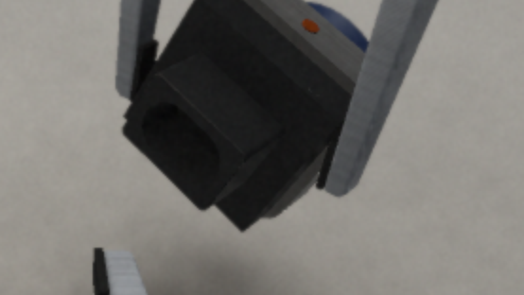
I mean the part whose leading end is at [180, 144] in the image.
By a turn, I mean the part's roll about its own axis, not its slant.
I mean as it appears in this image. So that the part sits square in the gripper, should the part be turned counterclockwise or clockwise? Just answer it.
counterclockwise
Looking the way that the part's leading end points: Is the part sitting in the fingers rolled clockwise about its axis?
no
